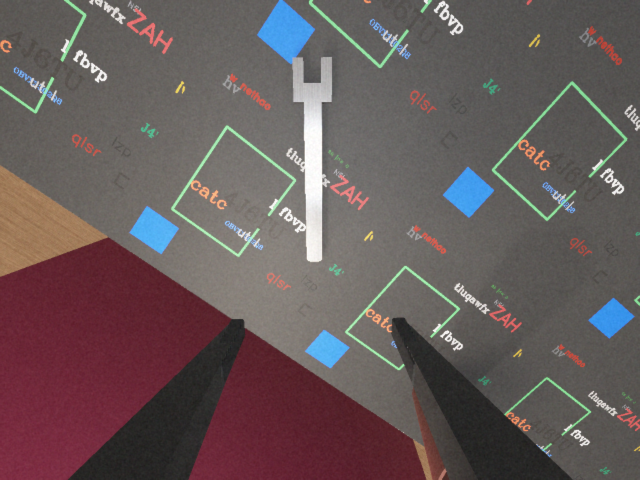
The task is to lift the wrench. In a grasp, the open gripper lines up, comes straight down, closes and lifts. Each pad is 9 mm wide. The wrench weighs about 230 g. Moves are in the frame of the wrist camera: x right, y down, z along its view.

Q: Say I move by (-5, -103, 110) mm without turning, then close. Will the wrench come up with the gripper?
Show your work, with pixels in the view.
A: Open fingertips: (268, 186) and (359, 186)
Their height above the table: 6 mm
Way in: clear.
The fingers overlap it by 3 mm from their tips.
Width at the pads: 15 mm
Once gripped, the pads press on it head-on.
Weight: about 230 g
Center of mass: (313, 158), 26 mm horizontally from the middle of where it's gripped
The pads can hold that.
Answer: Yes.

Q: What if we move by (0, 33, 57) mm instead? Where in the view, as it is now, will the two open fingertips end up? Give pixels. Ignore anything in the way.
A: (263, 349) and (374, 348)

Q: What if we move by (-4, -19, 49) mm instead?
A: (255, 283) and (371, 282)

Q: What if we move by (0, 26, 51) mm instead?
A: (261, 342) and (375, 341)

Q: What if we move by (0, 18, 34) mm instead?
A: (256, 339) and (380, 338)
